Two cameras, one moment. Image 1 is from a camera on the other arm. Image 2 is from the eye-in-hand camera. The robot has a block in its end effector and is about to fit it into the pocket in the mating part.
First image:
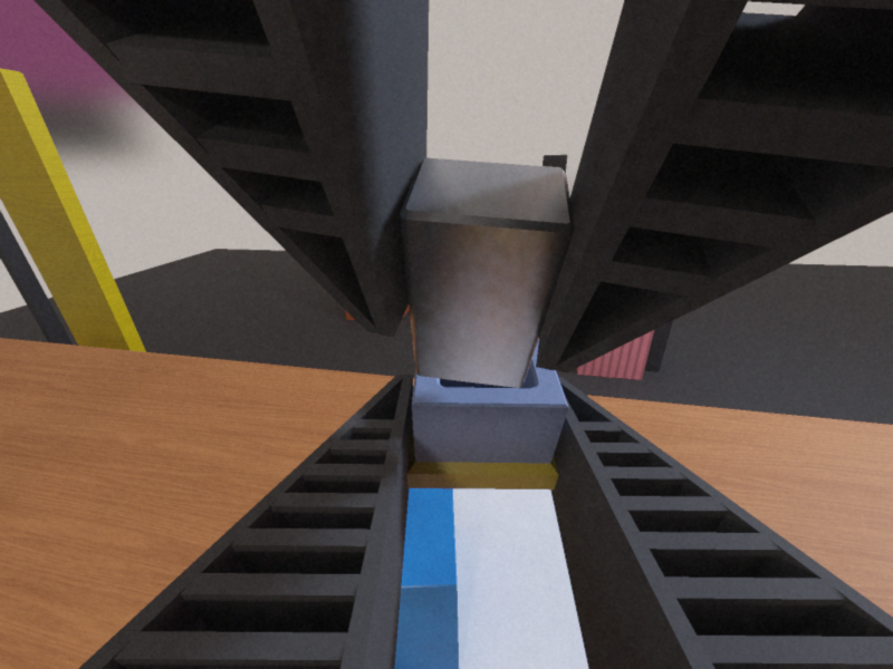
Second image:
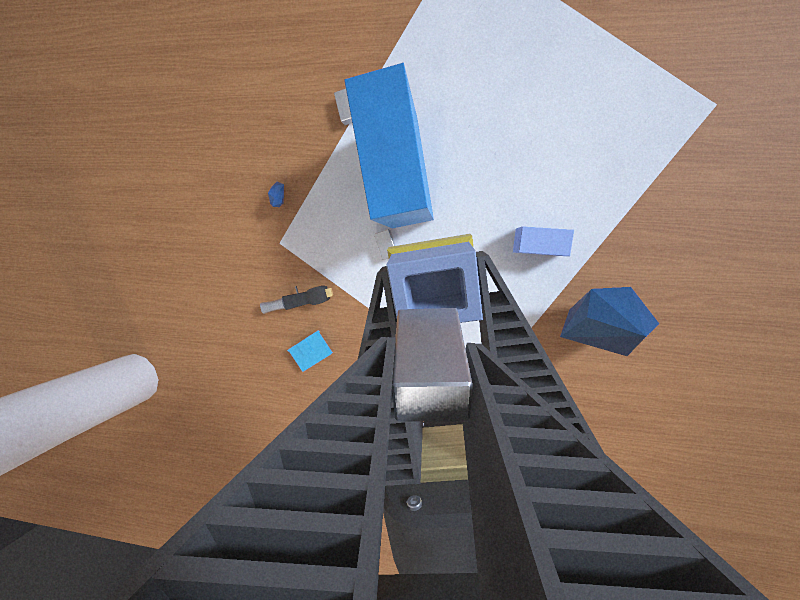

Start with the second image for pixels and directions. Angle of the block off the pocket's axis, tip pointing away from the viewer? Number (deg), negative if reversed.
-13
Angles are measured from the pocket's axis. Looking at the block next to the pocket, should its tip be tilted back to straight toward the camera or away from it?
Its tip should be tilted back away from the camera.
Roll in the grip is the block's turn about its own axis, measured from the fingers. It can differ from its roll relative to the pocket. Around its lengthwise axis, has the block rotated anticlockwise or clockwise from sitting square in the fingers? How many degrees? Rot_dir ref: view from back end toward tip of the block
Anticlockwise, 7°
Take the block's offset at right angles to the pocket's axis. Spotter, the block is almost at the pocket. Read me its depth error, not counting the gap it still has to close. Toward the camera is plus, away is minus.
-6.7 mm
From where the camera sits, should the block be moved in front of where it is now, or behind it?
in front
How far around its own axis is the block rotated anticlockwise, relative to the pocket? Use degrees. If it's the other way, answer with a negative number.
-7
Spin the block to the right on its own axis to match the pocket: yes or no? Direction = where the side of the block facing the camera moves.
No
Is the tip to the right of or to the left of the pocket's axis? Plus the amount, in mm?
Left, 2.5 mm
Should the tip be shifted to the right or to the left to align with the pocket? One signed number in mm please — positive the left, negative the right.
-2.5
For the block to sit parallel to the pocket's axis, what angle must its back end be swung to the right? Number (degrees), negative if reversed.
-1
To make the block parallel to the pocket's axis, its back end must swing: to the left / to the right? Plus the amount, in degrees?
Left, 1°
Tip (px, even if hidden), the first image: [471, 352]
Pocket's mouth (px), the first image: [485, 361]
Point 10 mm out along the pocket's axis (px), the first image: [490, 316]
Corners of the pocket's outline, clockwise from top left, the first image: [440, 340], [524, 341], [537, 386], [439, 385]
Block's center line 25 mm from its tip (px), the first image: [487, 208]
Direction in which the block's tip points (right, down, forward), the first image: [-0.01, 0.64, 0.77]
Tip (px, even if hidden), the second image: [427, 325]
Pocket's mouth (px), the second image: [435, 293]
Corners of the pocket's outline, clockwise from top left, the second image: [403, 277], [461, 268], [466, 309], [410, 316]
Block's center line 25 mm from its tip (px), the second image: [431, 395]
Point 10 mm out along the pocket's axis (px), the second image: [436, 305]
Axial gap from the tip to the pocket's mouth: 7.5 mm
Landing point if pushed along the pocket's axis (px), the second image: [427, 315]
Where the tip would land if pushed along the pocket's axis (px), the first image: [469, 386]
